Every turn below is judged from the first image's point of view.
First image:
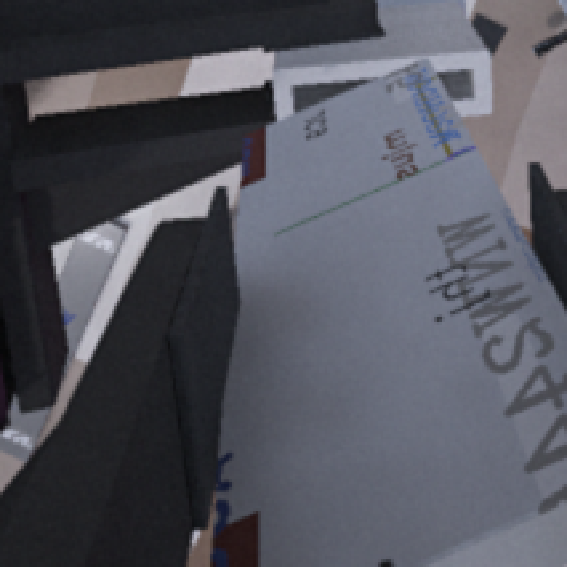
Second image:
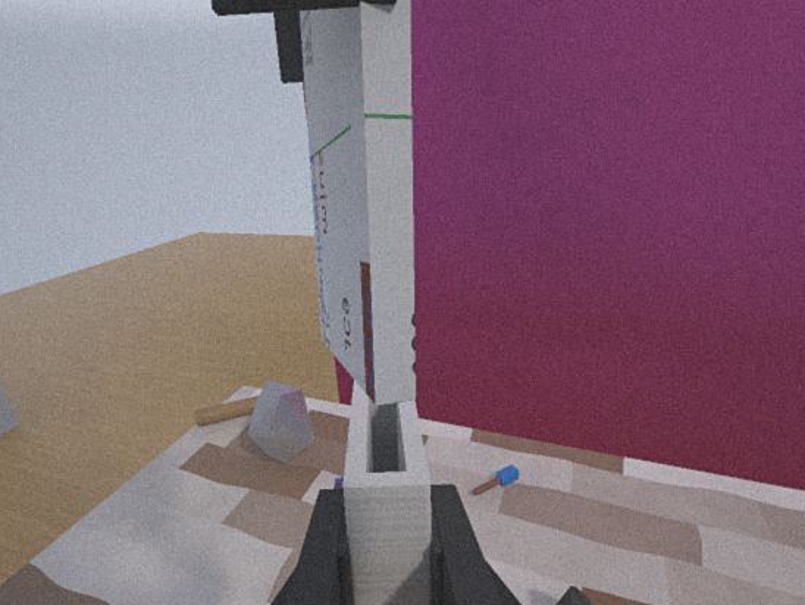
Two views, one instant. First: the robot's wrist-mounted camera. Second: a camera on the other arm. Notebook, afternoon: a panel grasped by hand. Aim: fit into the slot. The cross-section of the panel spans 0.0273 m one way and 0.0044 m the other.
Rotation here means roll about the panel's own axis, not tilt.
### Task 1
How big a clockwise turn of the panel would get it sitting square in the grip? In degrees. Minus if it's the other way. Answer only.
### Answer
+18
